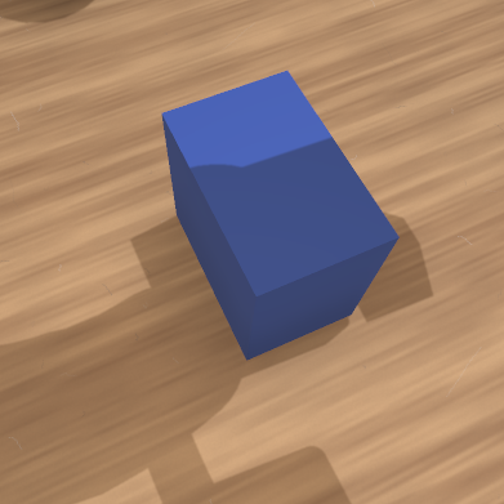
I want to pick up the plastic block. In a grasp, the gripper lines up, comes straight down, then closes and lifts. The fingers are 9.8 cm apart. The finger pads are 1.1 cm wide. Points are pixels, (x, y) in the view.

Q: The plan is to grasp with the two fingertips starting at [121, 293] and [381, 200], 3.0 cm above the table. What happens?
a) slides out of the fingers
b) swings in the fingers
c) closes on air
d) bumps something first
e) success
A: e
